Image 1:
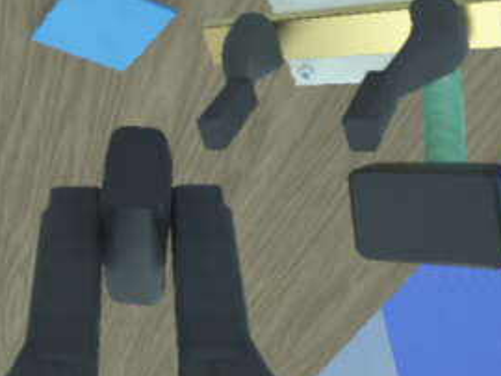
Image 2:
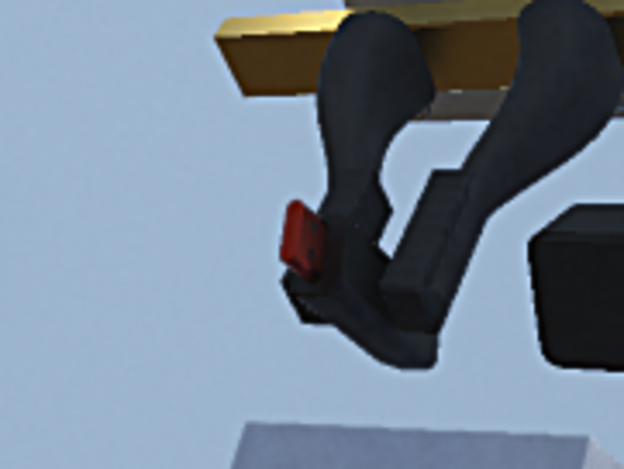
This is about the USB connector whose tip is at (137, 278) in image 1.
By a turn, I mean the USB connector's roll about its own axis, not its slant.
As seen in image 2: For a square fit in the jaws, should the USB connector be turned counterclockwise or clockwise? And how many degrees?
Clockwise, 6°
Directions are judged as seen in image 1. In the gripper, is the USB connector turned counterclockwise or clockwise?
Clockwise
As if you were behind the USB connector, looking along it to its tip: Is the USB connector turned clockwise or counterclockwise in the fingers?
Clockwise
